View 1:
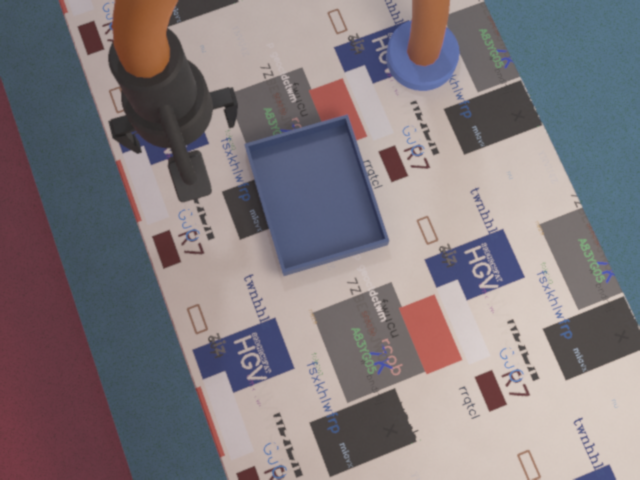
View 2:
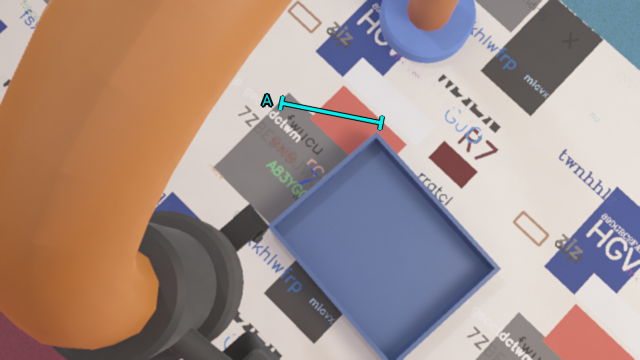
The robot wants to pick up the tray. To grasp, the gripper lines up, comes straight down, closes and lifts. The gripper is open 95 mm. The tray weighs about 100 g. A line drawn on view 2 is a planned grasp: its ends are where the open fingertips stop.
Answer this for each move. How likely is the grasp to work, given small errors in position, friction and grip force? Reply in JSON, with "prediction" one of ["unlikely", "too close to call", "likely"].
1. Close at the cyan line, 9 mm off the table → {"prediction": "unlikely"}
